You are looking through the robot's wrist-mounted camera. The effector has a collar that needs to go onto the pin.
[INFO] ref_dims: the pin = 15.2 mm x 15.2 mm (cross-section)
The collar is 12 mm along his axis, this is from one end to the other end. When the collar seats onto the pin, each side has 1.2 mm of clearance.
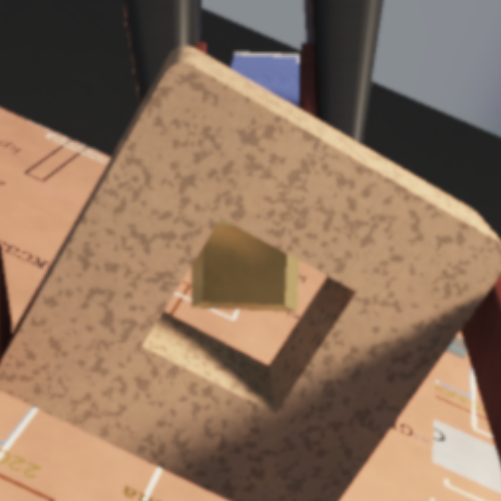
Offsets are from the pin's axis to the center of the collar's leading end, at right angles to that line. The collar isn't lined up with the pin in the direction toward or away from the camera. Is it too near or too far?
Too near
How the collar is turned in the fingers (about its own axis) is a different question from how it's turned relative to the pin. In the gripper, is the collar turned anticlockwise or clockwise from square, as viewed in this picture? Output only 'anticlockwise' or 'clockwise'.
clockwise
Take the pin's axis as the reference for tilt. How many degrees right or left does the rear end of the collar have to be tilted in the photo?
5° left.
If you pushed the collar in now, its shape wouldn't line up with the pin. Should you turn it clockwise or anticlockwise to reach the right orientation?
Turn it anticlockwise.
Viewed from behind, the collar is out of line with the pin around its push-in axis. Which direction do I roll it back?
Counterclockwise
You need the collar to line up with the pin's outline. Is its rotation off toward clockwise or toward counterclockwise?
It's off toward clockwise.
